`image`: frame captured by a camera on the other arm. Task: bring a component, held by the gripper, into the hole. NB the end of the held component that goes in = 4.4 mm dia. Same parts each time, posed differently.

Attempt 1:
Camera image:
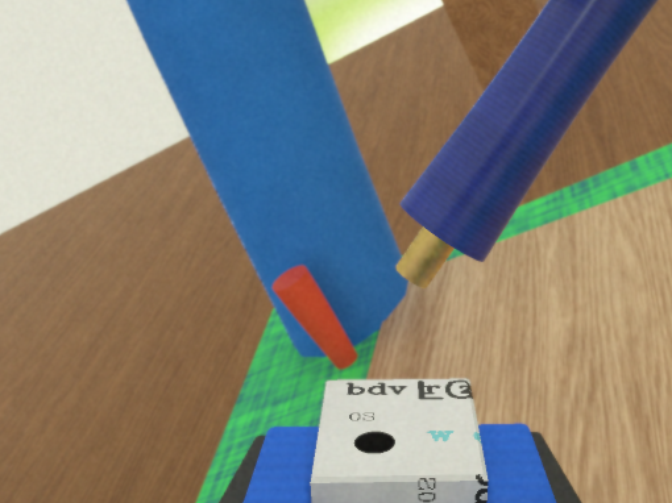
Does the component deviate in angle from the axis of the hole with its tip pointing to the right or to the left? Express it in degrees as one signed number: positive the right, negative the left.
-34
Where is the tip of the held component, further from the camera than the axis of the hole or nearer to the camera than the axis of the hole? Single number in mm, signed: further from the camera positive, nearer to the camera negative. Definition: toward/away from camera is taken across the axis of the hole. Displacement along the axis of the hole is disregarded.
1
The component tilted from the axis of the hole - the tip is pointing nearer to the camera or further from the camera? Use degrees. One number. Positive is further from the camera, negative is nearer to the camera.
-6

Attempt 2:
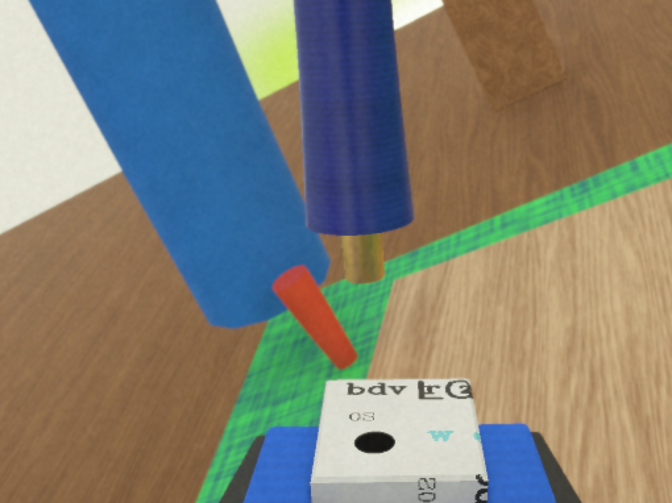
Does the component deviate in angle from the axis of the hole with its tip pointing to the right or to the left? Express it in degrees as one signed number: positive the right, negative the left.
3
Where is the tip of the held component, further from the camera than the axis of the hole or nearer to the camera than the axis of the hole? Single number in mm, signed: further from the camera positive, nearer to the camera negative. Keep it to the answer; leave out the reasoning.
-3
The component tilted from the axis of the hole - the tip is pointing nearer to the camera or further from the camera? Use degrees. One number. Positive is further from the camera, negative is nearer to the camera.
-2

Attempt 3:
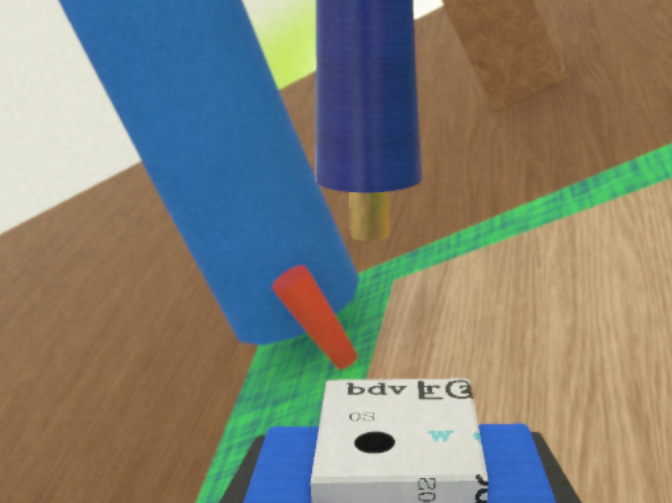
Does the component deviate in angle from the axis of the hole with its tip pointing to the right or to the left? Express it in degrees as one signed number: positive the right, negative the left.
0
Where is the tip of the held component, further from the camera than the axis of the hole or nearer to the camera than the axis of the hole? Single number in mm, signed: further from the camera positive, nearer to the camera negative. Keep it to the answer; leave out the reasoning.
0
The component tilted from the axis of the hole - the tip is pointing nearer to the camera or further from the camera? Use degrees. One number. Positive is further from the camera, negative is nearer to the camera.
0

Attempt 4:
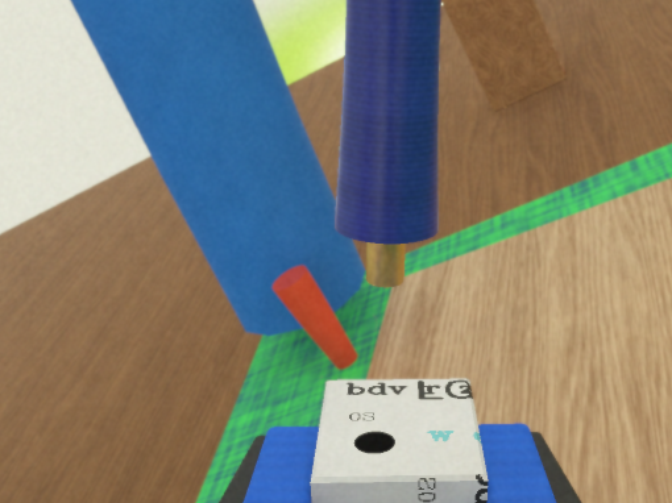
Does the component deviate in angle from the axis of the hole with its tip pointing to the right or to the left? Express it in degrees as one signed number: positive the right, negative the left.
-2
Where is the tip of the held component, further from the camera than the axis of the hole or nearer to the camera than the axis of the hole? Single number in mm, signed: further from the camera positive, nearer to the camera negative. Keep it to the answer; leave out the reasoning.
0
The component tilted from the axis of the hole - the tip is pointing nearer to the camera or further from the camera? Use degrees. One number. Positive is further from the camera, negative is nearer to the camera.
0

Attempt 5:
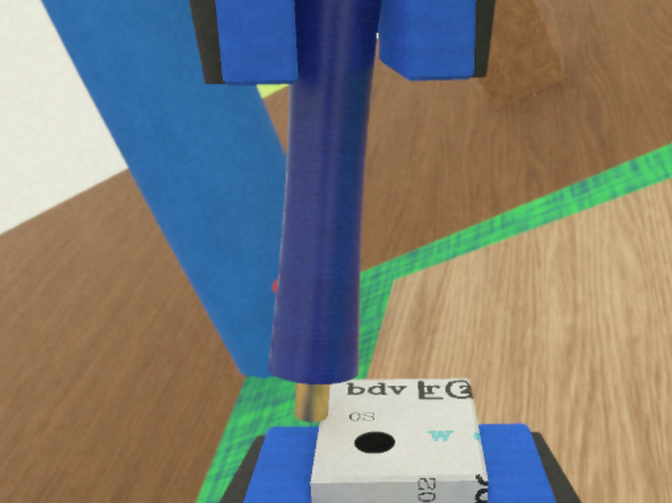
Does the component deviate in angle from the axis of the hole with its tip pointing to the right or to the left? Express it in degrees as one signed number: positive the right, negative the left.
-6
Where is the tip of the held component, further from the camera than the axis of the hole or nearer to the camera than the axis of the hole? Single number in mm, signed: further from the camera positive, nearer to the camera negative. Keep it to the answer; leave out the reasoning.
6
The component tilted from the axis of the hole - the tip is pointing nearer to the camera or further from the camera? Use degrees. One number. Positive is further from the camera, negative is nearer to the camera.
-9

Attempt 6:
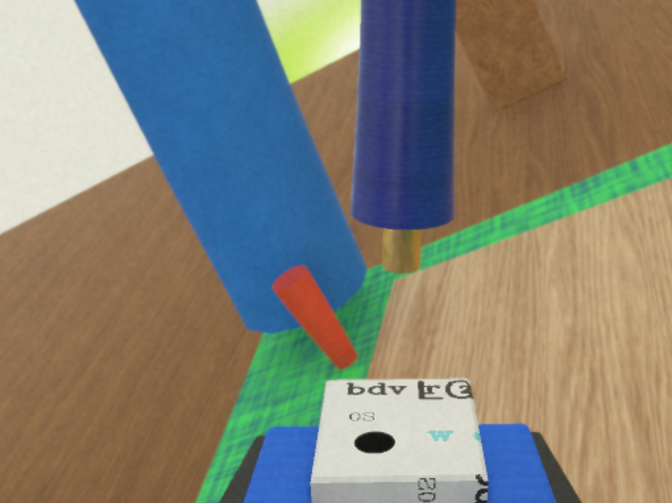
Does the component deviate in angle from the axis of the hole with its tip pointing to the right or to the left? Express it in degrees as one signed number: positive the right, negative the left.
-2
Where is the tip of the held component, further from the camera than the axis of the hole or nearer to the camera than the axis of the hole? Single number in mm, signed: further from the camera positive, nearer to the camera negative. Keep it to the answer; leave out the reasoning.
1
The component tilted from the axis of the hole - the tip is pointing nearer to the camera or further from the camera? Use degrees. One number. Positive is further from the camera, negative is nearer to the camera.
1

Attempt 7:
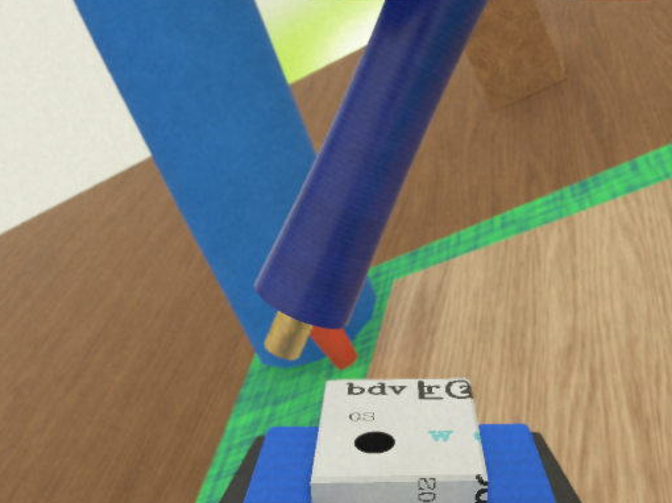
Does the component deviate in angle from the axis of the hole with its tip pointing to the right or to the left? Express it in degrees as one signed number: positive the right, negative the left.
-25
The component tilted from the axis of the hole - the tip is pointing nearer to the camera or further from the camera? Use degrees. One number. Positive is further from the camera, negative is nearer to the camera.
-2

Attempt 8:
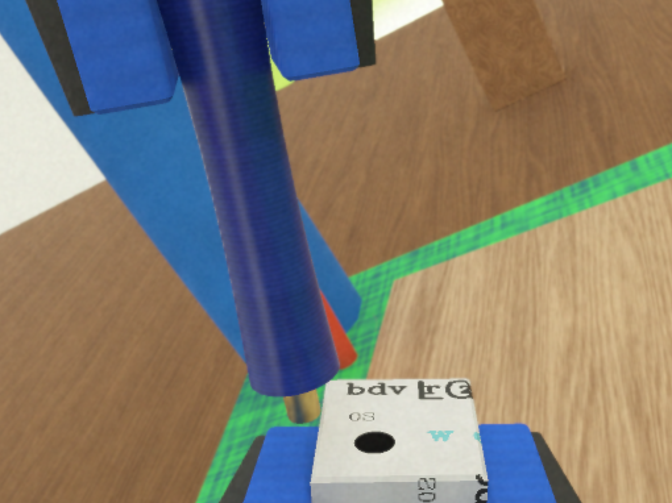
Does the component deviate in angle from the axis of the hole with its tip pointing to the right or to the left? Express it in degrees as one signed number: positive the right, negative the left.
8
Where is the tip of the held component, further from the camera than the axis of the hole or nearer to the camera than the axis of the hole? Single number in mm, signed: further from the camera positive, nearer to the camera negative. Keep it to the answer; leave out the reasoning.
7
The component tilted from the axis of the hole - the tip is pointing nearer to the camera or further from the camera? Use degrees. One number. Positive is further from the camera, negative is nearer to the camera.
1
